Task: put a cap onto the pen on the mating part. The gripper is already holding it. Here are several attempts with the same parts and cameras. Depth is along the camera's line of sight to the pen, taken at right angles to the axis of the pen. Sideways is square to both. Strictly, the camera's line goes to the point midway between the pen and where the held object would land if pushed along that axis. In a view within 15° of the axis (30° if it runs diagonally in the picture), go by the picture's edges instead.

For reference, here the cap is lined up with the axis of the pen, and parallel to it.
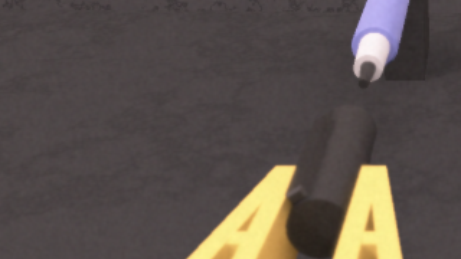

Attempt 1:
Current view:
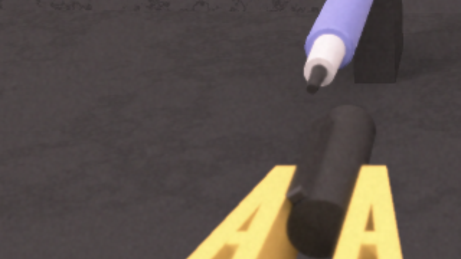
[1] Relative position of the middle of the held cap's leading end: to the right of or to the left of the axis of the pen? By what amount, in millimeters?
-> right, 10 mm

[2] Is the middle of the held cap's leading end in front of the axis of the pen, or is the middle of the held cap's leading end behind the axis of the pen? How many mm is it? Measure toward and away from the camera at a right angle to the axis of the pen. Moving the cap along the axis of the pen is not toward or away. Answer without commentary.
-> 0 mm

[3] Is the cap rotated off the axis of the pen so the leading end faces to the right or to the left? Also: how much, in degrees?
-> 0 degrees

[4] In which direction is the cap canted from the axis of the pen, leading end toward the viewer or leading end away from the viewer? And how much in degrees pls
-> 0 degrees

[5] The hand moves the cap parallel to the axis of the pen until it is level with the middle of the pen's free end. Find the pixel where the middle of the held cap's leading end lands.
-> x=355, y=106
